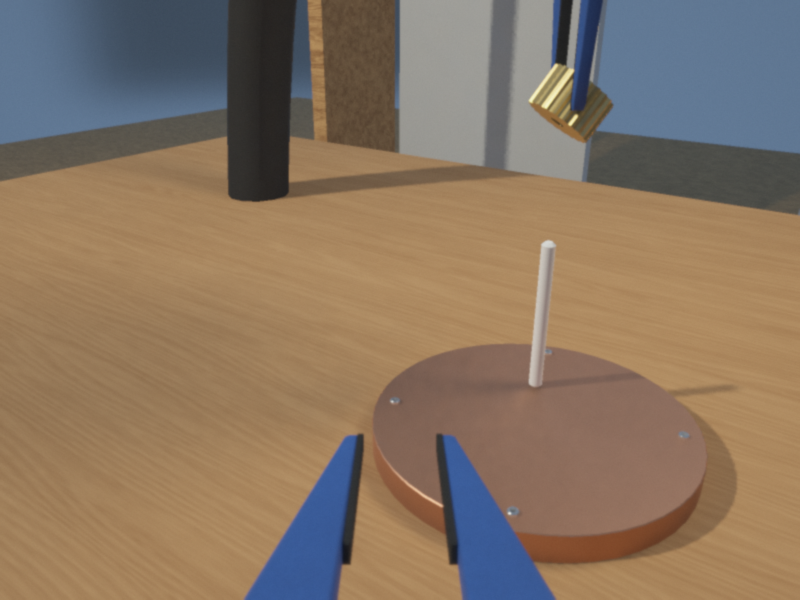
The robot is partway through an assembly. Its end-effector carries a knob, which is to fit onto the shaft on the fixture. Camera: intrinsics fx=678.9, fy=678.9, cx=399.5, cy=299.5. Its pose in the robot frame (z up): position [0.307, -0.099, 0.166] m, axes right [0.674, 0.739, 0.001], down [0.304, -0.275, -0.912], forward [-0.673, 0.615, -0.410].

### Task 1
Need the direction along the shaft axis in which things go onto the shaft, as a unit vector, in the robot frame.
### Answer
[0.00, 0.00, -1.00]
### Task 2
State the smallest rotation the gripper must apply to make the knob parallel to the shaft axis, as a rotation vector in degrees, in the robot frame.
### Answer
[32, -17, 0]
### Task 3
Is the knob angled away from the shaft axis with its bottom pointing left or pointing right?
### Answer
left
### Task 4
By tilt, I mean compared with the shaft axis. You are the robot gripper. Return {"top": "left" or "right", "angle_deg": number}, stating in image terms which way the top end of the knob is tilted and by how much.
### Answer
{"top": "right", "angle_deg": 32}
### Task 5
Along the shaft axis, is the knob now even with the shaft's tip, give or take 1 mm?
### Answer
no
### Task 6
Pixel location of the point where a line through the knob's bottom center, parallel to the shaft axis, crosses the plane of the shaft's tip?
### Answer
(546, 236)
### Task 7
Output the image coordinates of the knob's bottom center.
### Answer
(557, 122)
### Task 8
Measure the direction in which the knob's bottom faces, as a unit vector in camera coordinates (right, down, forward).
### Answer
[-0.58, 0.79, 0.19]
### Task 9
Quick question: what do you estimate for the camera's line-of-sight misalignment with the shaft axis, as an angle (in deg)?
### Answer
71°
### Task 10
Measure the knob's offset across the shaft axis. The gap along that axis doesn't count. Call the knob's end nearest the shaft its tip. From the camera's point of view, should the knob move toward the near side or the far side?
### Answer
Toward the near side.
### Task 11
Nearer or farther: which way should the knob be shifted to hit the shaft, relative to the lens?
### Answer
Nearer
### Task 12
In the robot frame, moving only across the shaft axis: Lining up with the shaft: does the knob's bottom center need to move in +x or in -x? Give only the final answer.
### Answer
+x
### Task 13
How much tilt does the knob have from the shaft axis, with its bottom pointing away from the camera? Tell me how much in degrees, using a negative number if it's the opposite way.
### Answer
-19
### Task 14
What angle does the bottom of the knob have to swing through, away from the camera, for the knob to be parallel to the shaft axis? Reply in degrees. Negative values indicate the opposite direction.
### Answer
19
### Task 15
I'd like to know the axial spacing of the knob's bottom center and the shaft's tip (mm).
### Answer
45.1 mm
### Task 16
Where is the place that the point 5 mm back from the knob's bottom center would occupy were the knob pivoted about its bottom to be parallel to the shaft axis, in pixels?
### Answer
(558, 108)
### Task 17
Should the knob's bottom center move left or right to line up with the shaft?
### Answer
right
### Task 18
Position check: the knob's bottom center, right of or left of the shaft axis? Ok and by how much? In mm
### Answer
left, 1.3 mm
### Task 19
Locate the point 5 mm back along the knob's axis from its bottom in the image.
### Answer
(565, 111)
